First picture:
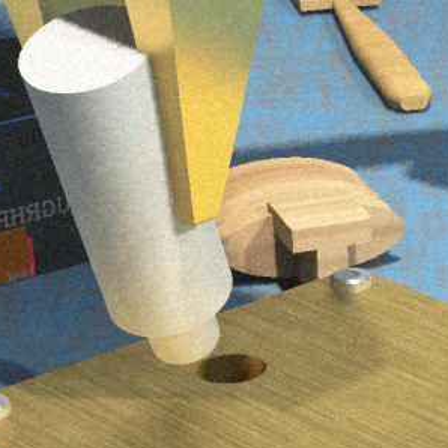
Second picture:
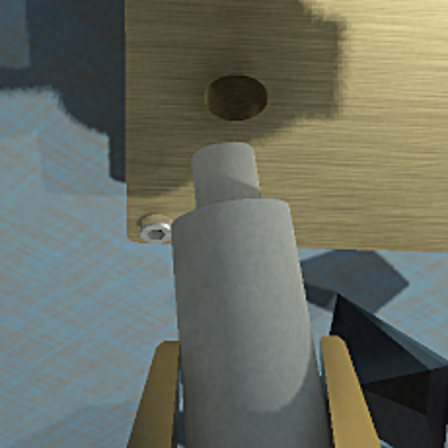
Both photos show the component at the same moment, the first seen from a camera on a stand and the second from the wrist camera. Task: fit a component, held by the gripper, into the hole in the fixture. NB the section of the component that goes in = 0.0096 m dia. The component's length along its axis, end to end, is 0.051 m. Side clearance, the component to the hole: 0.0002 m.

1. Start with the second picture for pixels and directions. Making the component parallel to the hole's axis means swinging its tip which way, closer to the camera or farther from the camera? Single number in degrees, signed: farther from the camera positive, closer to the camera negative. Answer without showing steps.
21.0
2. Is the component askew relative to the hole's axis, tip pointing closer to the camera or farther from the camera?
closer
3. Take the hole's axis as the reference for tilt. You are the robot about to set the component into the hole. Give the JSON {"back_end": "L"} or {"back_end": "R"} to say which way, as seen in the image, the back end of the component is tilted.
{"back_end": "R"}
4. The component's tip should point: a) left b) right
b
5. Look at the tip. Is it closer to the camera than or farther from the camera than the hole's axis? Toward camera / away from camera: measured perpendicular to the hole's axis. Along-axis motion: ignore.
farther
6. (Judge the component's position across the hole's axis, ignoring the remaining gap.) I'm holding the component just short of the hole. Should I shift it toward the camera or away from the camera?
I should shift it toward the camera.
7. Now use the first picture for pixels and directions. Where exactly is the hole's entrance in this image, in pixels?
[230, 368]
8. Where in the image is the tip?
[186, 340]
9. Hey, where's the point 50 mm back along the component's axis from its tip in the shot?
[88, 54]
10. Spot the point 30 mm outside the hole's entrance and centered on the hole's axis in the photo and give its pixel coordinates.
[217, 164]
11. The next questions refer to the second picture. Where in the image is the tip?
[222, 153]
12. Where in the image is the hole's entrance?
[236, 98]
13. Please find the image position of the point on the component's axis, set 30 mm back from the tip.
[252, 394]
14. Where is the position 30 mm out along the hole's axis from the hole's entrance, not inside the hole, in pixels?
[237, 292]
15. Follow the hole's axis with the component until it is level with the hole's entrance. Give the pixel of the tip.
[222, 124]
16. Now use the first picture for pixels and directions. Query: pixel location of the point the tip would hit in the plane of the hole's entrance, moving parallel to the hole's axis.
[189, 377]
